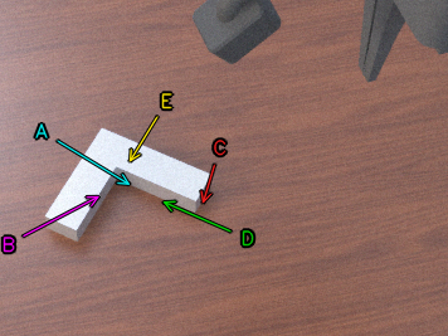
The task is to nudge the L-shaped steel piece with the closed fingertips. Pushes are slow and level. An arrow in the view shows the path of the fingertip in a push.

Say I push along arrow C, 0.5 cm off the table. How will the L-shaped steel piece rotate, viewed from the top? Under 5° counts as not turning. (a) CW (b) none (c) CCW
a
